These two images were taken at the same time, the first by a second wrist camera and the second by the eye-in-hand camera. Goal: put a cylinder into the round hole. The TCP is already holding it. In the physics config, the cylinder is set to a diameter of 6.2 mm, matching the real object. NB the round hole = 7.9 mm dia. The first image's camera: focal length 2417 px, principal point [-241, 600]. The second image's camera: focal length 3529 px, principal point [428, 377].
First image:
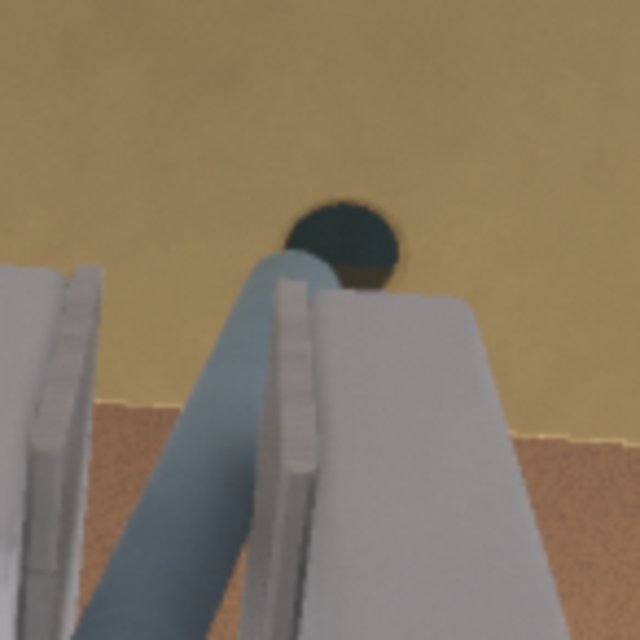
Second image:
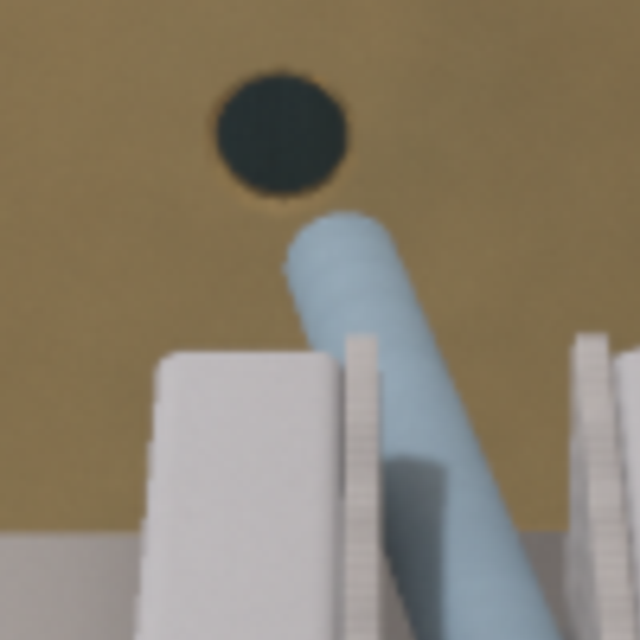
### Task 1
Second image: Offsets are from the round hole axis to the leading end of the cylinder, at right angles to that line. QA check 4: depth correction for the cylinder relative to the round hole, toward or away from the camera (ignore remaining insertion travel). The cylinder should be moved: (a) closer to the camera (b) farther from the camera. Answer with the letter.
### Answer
a
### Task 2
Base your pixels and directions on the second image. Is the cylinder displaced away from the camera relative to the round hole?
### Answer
Yes
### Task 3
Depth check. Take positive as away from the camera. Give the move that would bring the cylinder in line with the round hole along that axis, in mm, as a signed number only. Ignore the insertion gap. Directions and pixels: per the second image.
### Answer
-2.3
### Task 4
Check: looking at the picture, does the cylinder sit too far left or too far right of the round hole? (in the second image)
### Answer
Too far right
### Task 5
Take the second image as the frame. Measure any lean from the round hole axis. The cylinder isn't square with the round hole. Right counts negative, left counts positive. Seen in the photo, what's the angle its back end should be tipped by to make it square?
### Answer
10°
